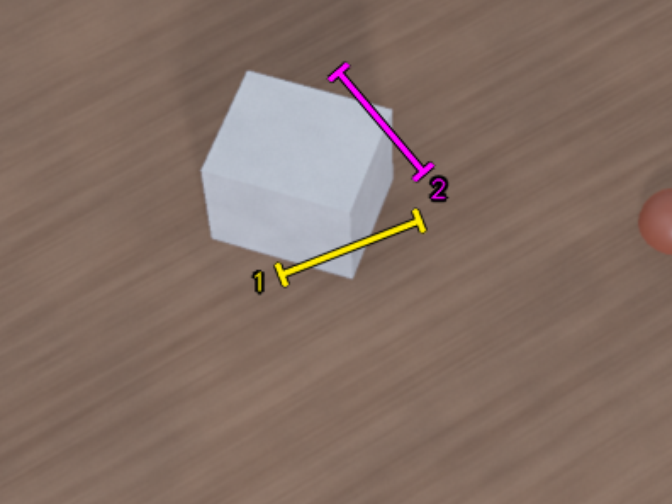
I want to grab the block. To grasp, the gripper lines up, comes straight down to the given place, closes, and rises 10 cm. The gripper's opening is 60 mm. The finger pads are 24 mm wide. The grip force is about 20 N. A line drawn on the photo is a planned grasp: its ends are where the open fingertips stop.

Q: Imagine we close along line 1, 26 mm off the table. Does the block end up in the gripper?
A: No.
